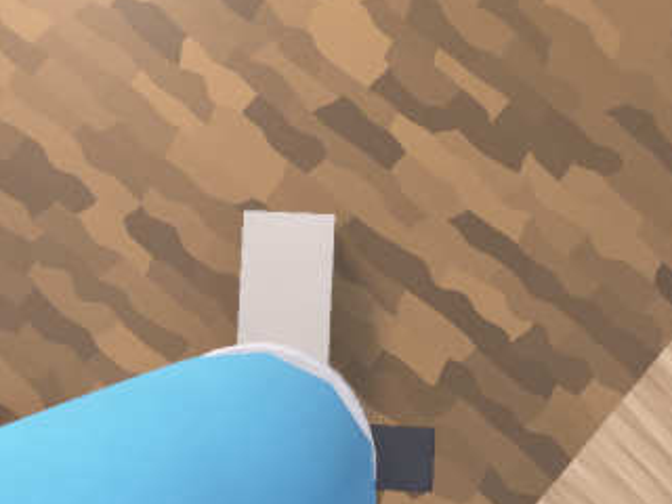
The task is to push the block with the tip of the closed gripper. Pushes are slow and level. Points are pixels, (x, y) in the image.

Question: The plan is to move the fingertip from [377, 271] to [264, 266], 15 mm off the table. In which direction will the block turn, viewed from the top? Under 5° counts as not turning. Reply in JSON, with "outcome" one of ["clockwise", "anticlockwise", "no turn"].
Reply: {"outcome": "anticlockwise"}
